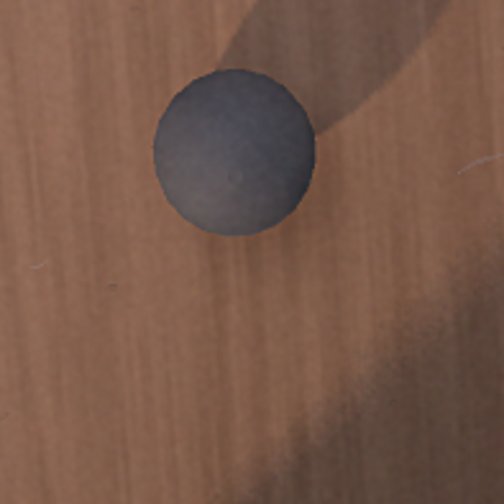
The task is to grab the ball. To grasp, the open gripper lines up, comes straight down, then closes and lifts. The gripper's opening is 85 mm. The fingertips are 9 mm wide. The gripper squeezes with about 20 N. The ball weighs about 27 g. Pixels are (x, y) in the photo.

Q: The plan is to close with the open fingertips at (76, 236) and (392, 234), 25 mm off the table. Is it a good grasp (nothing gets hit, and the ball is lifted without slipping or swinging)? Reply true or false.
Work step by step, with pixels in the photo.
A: Way in: clear.
The fingers overlap it by 10 mm from their tips.
They meet a corner or a slope.
That's too steep for friction to hold.
Answer: false
